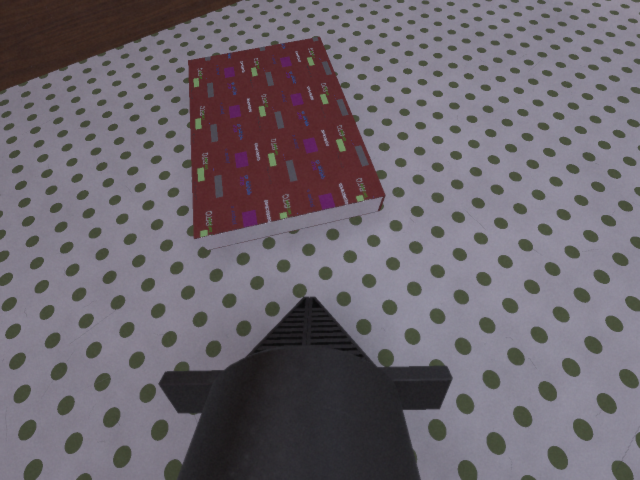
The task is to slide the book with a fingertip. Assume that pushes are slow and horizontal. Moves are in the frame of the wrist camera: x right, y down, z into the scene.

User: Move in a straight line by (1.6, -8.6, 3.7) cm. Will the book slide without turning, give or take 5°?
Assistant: No
